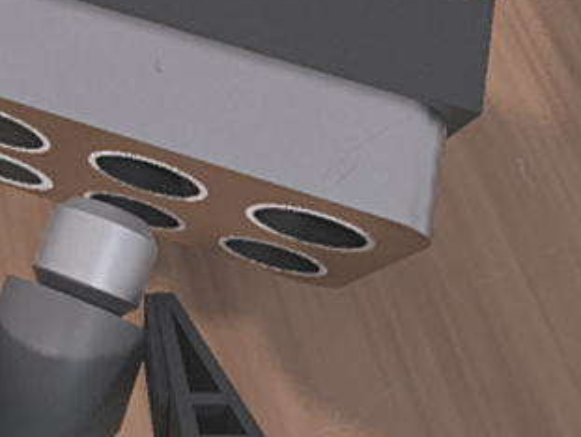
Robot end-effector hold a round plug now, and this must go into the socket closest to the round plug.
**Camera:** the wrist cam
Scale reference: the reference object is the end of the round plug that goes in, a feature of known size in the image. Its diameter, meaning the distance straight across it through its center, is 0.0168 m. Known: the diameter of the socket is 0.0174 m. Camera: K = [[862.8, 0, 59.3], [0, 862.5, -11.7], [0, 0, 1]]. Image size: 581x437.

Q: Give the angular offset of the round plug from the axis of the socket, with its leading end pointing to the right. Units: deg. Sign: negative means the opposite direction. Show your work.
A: Leading end at (110, 211)
30 mm back along its center line: (37, 418)
If it were straight, that would be at (47, 423)
The difference has a component of 11.5 px to the left
At about 7.34 px/mm, that's 11.5 / 7.34 = 1.6 mm
Its rear end leans asin(1.6 / 30) = 3° that way, so its leading end points to the right
Answer: 3

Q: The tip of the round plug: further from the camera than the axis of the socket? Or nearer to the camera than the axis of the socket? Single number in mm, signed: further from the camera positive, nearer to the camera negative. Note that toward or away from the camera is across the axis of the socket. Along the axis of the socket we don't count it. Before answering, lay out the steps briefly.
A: Leading end at (110, 211), socket at (147, 176)
Gap along the axis ≈ 8.2 mm
Pushed straight in, it lands at (125, 161)
Its miss has a component of 8.3 px nearer to the camera
Scale that way ≈ 1.71 px/mm
Offset = 8.3 / 1.71 = 4.9 mm
Answer: -4.9

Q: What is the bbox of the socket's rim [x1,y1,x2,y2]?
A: [95, 154, 200, 197]

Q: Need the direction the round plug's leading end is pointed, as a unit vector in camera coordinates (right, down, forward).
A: [0.36, -0.86, 0.36]
